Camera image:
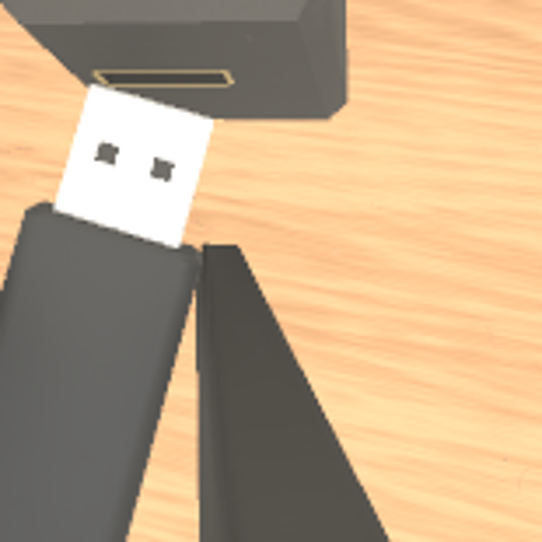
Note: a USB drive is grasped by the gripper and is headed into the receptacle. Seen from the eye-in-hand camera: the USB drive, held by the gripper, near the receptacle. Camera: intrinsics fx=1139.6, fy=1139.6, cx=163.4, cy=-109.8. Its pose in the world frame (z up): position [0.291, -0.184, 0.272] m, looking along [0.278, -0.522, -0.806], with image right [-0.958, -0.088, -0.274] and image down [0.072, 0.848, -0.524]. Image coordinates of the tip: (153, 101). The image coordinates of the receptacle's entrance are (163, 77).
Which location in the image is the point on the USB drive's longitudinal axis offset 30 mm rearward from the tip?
(60, 427)

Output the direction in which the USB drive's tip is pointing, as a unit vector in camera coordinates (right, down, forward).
[0.28, -0.94, 0.17]

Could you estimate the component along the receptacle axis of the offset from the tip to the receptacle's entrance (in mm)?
3.3 mm

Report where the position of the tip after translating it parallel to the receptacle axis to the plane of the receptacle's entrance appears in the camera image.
(155, 66)

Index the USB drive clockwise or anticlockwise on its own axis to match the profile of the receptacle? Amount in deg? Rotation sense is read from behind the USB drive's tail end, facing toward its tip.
anticlockwise, 10 degrees

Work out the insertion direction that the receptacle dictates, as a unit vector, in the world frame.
[0.00, -0.99, 0.15]

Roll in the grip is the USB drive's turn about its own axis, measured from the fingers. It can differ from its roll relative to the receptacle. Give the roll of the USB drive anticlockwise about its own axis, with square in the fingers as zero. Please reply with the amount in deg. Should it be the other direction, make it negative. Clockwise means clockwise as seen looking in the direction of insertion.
6

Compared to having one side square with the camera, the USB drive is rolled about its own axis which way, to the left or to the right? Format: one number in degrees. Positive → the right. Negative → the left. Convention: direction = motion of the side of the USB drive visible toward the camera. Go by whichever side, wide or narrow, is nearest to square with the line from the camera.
-4

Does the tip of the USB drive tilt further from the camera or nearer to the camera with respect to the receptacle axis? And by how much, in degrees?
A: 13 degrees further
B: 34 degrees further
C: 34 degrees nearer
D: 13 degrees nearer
D

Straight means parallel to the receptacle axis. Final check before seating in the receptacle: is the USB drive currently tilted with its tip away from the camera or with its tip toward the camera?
It is tilted with its tip 13° toward the camera.

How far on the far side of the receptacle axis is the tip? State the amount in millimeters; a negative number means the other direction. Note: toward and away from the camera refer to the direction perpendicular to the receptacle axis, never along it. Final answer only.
-3.9

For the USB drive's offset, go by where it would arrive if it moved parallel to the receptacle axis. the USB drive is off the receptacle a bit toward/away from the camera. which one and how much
toward, 3.9 mm

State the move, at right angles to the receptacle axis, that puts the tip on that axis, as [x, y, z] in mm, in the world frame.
[0.4, -0.6, -3.9]

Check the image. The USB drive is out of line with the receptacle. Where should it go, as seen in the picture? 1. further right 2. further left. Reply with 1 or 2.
1

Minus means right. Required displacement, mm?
-0.8 mm

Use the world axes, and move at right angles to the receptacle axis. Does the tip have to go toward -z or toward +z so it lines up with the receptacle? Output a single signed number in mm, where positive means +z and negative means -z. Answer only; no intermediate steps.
-3.9

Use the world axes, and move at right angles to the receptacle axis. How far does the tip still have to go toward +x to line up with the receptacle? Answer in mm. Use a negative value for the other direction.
0.4

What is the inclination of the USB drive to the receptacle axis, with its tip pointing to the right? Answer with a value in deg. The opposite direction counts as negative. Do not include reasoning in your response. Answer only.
13

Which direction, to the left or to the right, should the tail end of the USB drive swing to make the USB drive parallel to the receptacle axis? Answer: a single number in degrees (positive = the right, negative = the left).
13
